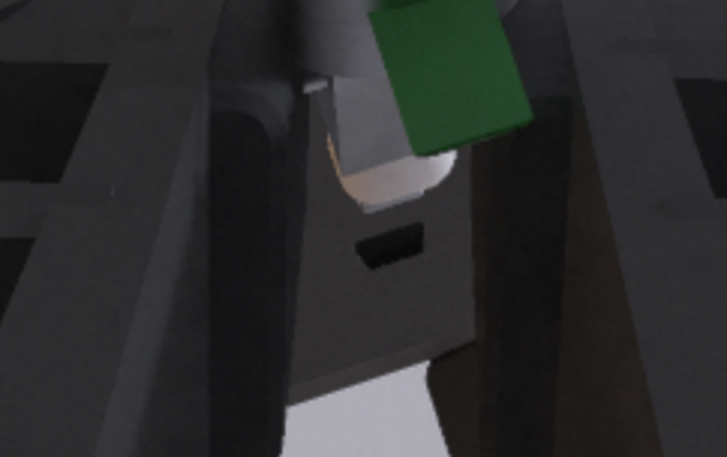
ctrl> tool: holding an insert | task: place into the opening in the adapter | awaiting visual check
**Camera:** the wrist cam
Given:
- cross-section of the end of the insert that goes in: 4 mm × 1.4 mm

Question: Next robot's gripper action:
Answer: It's lined up and straight, so slide it straight in.
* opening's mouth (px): (391, 246)
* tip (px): (390, 192)
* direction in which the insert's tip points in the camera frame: [-0.05, 0.27, 0.96]
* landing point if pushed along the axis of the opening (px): (388, 248)
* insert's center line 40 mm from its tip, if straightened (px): (395, 26)
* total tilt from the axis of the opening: 0°
